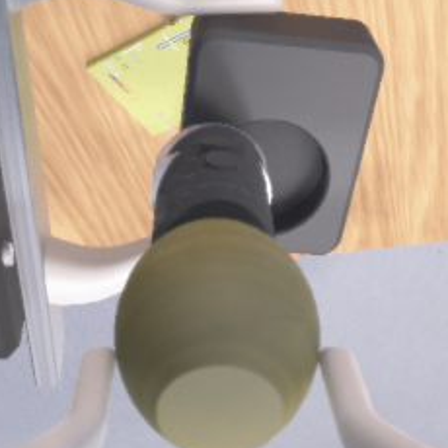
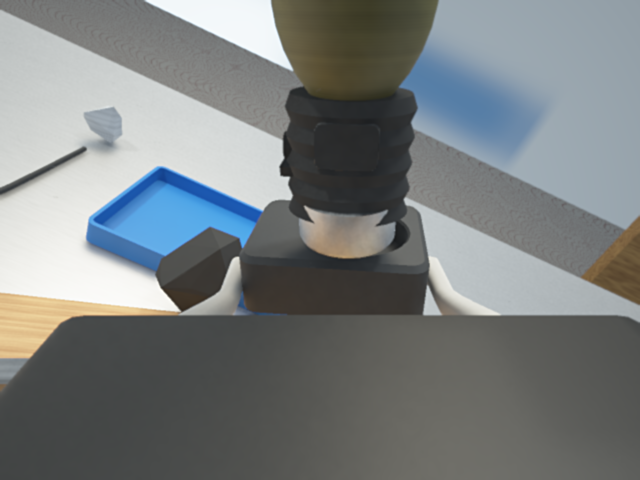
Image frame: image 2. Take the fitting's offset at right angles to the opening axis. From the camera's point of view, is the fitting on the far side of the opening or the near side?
The near side

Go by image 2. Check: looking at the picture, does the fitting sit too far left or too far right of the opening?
Too far left
